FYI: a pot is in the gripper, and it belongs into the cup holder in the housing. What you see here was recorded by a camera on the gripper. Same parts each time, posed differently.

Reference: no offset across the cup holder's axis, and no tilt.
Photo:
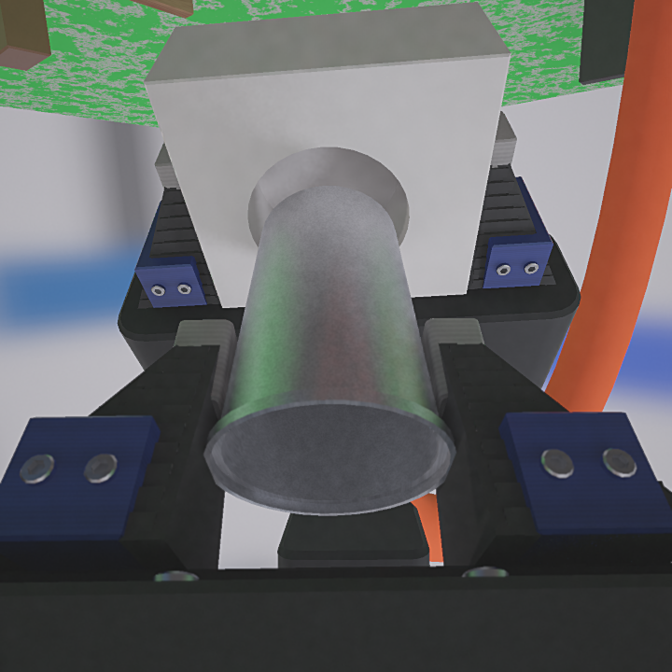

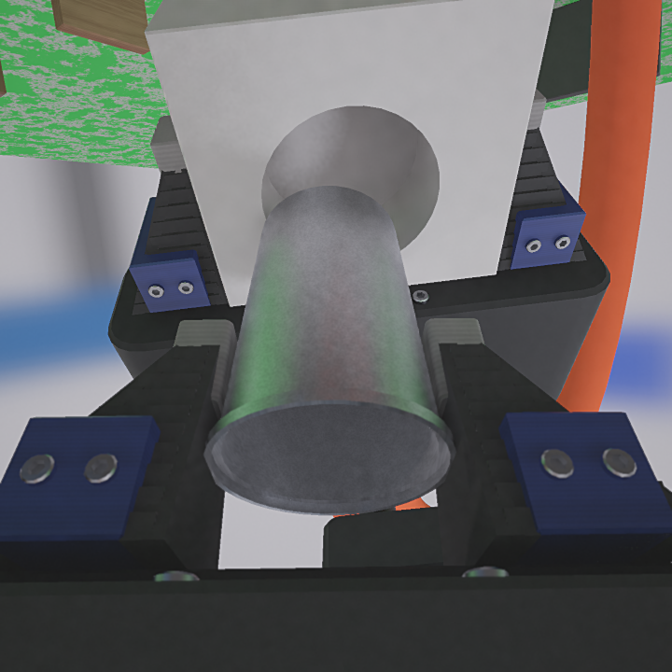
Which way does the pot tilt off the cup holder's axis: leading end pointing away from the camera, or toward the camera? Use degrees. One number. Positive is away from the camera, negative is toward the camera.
-2.2
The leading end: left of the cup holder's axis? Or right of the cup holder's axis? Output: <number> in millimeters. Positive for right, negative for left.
-7.3
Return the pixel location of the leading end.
(328, 245)
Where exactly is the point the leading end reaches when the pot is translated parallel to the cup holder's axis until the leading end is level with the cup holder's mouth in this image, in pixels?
(328, 240)

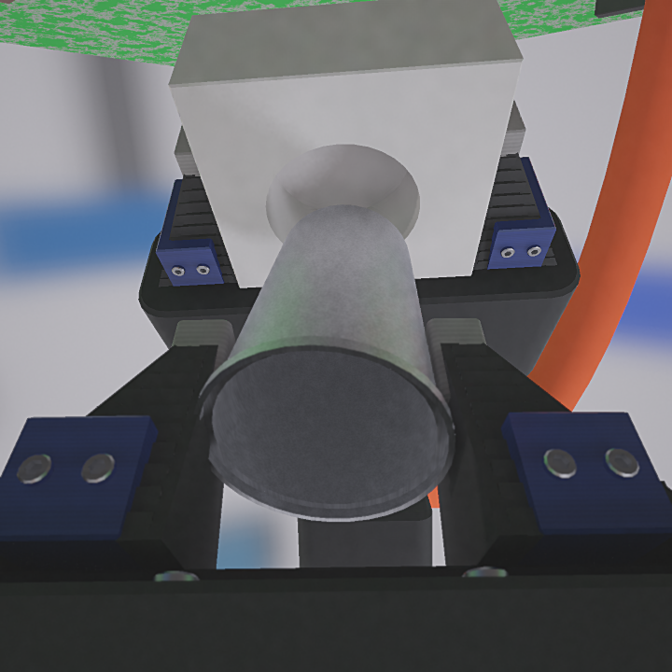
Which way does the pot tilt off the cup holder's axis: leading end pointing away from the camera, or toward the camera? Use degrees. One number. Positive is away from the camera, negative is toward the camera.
18.4
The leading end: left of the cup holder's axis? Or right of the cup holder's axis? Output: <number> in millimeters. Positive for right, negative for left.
0.1
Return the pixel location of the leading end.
(345, 266)
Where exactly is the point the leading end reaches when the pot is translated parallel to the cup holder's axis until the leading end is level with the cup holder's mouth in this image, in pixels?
(343, 220)

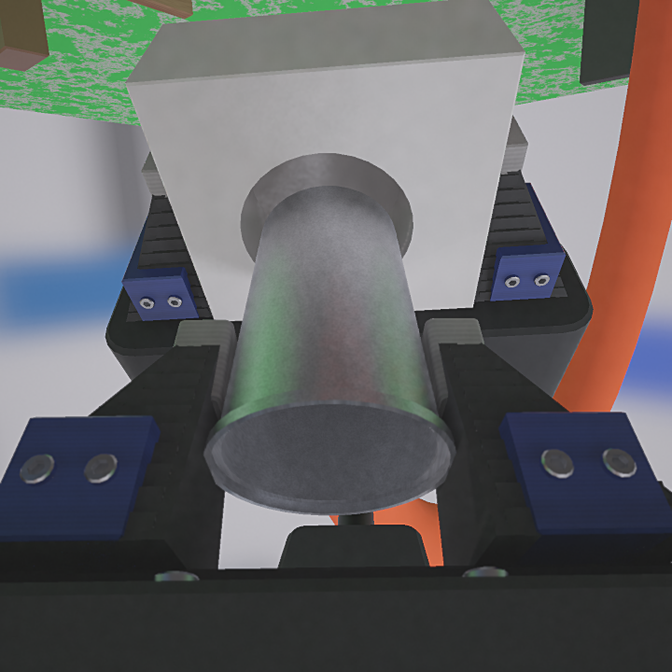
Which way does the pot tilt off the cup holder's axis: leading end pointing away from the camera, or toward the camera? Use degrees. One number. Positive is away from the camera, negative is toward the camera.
-0.1
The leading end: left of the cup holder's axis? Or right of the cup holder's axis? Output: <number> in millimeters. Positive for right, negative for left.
0.4
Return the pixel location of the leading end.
(328, 245)
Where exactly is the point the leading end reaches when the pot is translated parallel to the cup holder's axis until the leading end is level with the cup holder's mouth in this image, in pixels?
(328, 244)

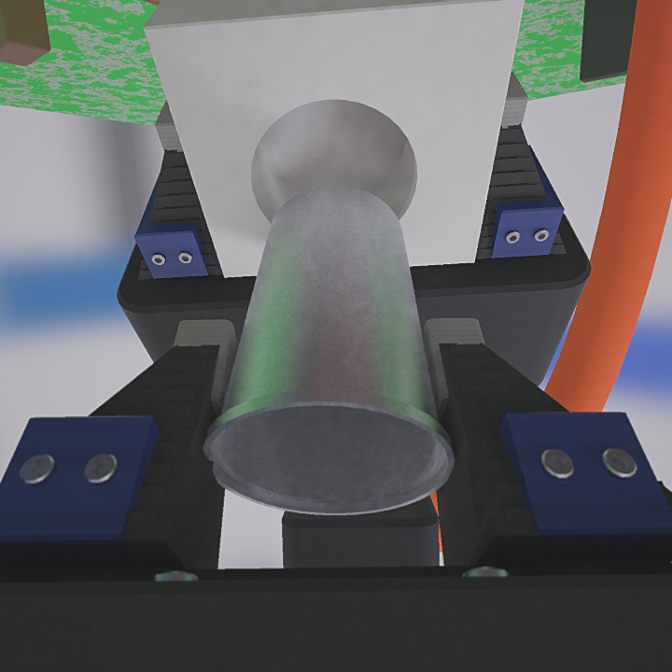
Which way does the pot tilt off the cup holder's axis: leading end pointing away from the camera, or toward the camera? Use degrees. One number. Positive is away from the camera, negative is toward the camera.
-0.3
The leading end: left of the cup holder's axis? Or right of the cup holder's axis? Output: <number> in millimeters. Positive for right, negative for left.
0.0
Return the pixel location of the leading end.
(335, 244)
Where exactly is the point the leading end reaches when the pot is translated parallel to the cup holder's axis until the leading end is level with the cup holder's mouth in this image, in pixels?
(335, 212)

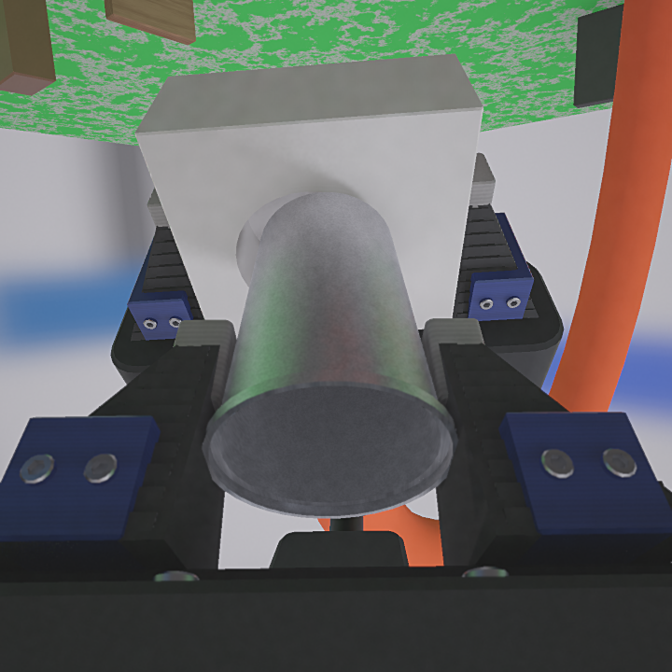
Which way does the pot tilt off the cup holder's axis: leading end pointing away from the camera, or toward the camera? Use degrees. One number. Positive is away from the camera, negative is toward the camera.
2.2
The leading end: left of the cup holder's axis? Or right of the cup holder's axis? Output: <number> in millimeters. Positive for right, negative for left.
3.0
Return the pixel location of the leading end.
(326, 252)
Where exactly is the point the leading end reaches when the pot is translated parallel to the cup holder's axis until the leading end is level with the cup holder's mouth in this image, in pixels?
(326, 240)

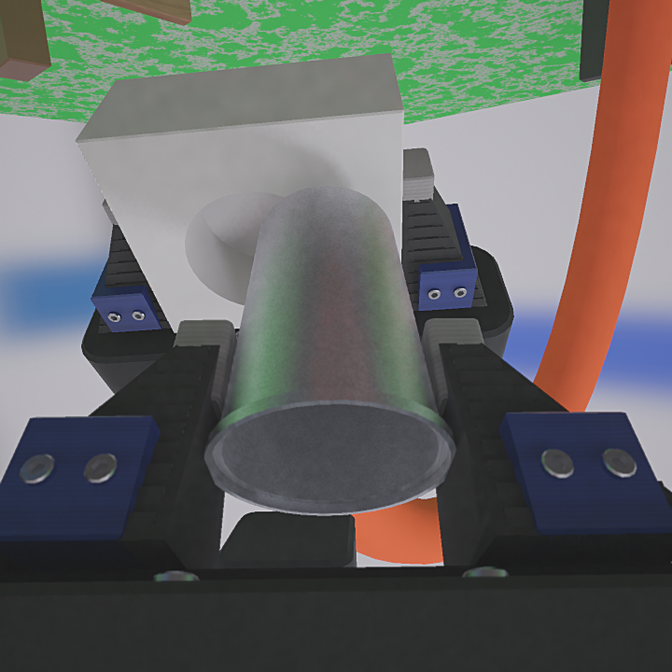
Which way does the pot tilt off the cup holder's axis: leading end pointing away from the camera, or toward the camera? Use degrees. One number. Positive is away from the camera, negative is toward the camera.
0.1
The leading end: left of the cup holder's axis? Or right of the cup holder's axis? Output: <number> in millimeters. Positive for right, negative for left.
16.5
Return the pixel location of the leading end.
(326, 245)
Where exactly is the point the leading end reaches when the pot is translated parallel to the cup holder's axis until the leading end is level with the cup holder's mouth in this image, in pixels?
(326, 219)

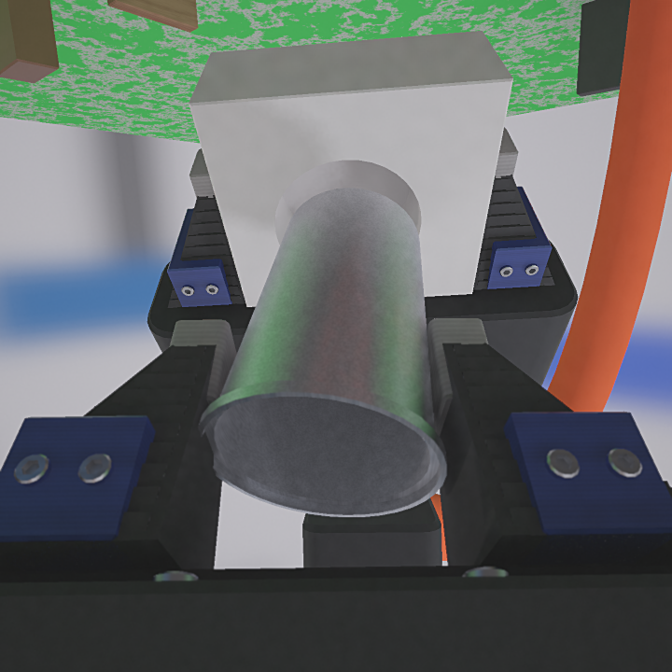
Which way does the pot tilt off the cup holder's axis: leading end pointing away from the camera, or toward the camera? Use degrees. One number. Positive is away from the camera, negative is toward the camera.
0.7
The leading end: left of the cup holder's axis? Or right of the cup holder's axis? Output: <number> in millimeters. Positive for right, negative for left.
0.8
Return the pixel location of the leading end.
(352, 247)
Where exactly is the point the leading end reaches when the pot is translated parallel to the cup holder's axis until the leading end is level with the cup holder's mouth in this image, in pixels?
(349, 204)
